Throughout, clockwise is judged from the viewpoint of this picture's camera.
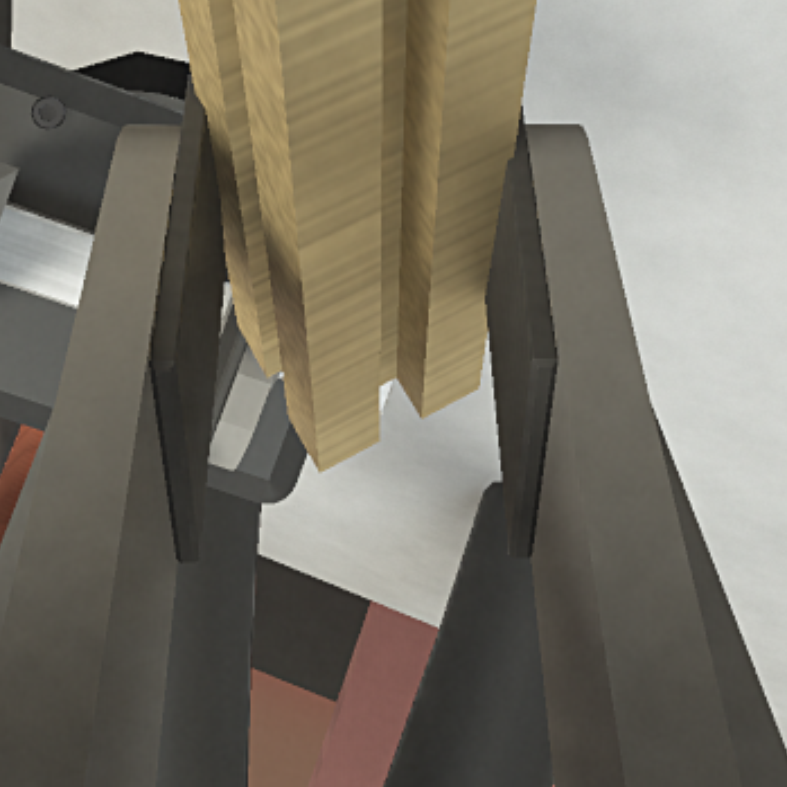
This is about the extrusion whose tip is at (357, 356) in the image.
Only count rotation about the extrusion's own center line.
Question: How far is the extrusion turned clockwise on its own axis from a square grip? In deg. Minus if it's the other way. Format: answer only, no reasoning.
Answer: -28
